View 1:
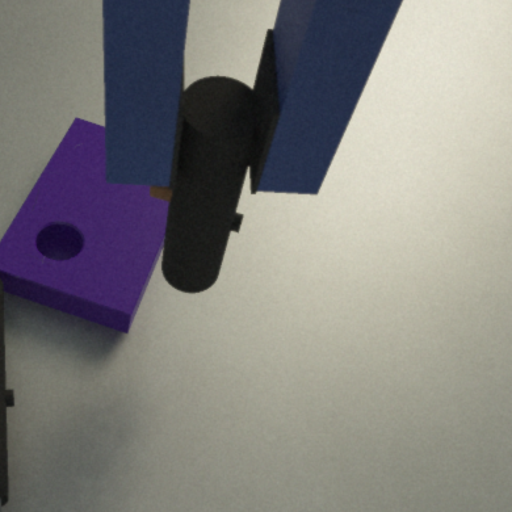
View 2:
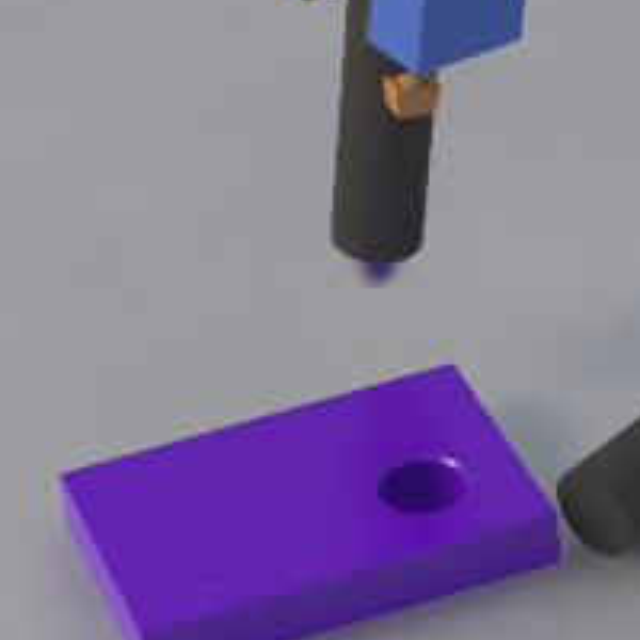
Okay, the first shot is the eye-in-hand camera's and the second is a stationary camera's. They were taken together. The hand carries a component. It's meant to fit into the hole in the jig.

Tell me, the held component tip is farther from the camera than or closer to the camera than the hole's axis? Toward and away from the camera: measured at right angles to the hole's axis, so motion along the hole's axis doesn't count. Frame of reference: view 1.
closer

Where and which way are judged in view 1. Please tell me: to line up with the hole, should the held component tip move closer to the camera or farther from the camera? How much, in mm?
15 mm farther

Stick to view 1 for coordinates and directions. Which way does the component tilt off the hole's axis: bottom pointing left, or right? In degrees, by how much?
4 deg right

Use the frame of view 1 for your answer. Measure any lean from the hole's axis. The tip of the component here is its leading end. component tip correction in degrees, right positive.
-4

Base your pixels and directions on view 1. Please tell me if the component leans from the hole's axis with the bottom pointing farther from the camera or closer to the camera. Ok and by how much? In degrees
7 deg farther

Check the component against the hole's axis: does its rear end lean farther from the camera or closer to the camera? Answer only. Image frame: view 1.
closer

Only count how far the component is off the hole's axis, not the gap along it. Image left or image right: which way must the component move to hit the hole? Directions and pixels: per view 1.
Image left

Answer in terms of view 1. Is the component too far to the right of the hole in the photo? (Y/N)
Y
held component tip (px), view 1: [187, 281]
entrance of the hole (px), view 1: [59, 240]
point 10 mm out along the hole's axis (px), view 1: [60, 216]
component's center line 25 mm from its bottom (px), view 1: [198, 226]
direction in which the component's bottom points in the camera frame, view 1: [-0.10, 0.48, 0.87]
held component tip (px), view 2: [373, 276]
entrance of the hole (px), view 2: [422, 483]
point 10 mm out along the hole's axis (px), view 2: [417, 428]
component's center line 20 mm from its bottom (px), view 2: [382, 164]
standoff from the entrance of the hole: 11 mm
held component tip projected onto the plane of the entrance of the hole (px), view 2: [379, 335]
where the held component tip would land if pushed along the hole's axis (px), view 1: [180, 305]

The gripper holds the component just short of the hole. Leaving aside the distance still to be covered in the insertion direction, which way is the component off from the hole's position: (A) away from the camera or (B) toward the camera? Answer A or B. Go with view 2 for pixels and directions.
A
